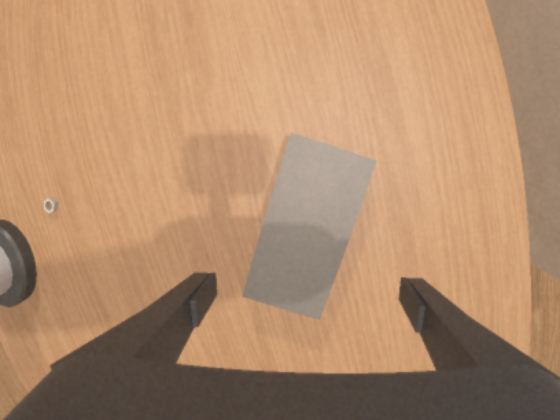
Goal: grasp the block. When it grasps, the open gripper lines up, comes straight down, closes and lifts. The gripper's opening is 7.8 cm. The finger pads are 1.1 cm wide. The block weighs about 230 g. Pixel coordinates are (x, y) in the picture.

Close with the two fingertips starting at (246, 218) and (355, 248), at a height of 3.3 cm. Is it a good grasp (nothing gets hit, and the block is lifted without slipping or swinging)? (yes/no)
yes
